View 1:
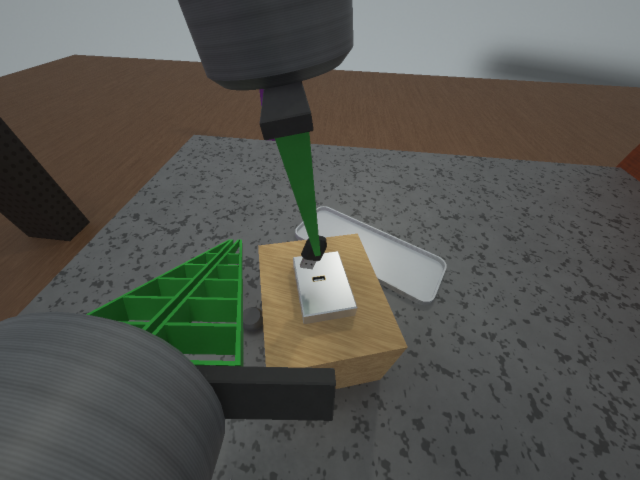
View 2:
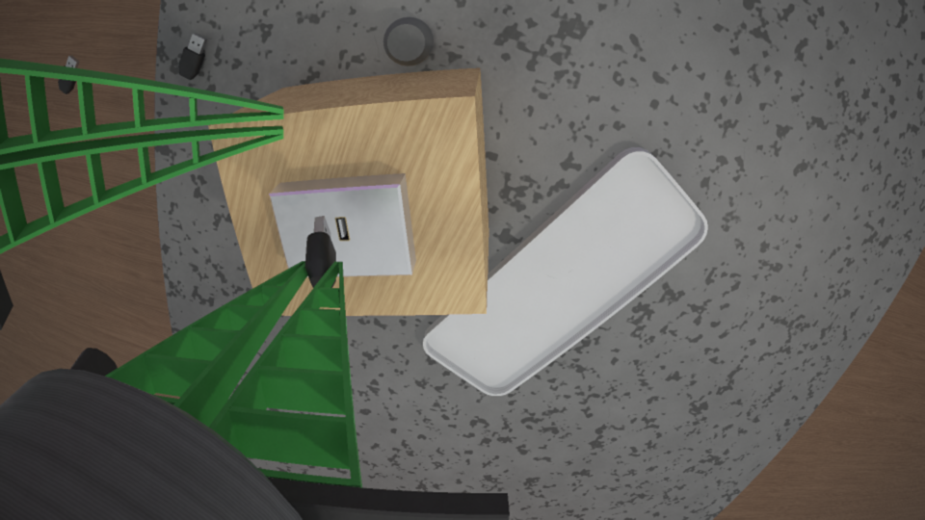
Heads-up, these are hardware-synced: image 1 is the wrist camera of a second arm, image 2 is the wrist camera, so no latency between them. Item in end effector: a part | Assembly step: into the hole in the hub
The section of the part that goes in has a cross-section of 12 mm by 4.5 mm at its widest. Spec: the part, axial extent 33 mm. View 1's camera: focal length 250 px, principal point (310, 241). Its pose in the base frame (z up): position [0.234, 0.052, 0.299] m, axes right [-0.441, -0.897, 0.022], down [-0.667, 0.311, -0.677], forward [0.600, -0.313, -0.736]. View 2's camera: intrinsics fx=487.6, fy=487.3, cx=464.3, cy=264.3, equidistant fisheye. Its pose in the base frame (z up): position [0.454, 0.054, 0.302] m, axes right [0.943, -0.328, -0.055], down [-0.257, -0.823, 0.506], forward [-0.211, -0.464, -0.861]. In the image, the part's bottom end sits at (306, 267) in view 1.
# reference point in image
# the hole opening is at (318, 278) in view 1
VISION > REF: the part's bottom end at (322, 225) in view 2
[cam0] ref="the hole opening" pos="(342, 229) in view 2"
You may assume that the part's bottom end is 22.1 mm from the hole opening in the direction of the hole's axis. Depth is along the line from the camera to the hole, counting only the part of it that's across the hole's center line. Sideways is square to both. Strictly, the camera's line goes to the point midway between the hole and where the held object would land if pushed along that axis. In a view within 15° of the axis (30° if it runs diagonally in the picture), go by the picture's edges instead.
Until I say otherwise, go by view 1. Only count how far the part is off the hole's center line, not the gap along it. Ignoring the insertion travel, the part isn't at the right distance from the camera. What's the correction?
Move it farther from the camera.

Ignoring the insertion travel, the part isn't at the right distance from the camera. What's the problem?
It's too close to the camera.

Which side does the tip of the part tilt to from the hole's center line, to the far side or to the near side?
near side

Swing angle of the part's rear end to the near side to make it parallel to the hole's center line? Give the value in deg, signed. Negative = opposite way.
16

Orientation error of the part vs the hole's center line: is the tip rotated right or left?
left

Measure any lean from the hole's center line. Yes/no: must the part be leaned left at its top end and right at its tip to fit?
yes
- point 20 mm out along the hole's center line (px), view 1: (319, 266)
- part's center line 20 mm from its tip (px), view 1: (313, 250)
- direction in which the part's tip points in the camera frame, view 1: [-0.35, 0.79, 0.50]
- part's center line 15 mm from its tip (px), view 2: (321, 250)
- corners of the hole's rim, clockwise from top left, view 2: (335, 218), (345, 217), (349, 240), (340, 240)
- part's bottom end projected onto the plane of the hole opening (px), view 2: (336, 205)
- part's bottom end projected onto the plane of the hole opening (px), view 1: (305, 280)

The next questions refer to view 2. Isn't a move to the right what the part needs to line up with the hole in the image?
Yes

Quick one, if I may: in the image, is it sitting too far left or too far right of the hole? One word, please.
left

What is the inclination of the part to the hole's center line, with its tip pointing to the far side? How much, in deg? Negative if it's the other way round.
-10

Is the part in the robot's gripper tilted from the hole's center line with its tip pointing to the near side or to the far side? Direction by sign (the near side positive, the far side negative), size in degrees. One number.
10

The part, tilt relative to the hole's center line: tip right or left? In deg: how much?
22° left

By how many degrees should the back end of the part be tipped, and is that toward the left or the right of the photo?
22°, toward the left.
